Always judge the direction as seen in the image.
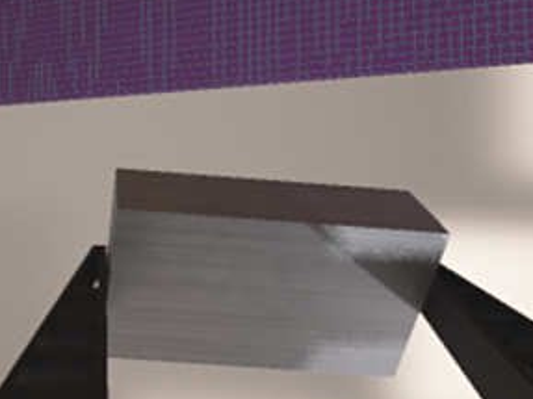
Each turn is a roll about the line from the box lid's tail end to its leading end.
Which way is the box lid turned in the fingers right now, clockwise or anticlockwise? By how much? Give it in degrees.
5 degrees clockwise

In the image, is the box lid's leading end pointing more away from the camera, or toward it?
Away
